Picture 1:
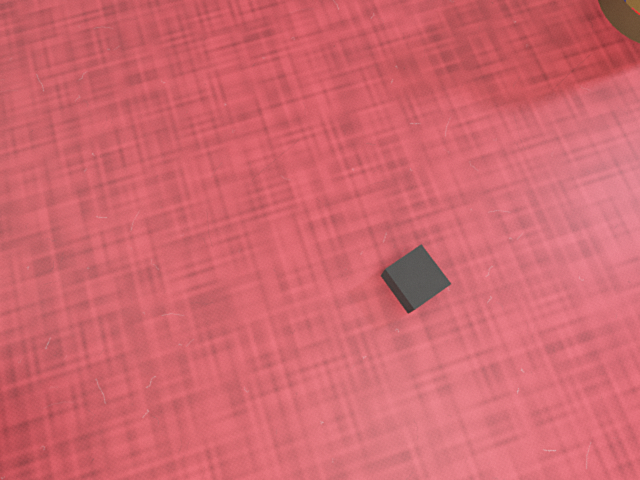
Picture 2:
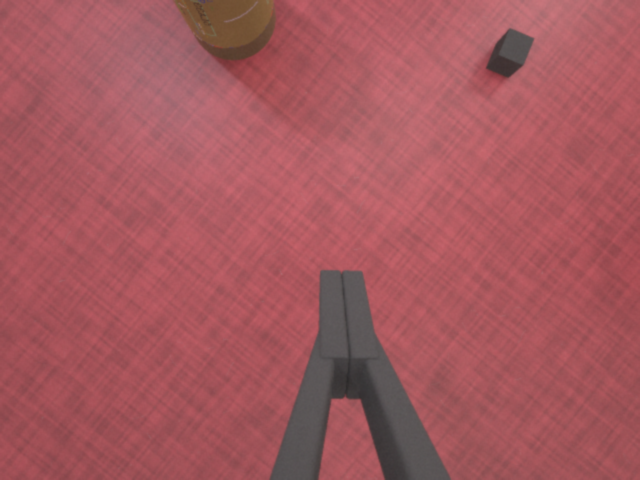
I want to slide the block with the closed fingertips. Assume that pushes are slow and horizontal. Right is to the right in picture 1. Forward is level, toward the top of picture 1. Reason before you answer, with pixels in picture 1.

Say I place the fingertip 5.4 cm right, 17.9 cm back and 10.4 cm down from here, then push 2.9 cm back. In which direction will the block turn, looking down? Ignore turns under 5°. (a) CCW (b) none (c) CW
Center of mass: [414, 279]
Path: [393, 220] to [395, 278]
Looking along the push, its line passes 0.9 cm right of the center of mass.
Pushing on the right turns it counterclockwise.
Answer: a
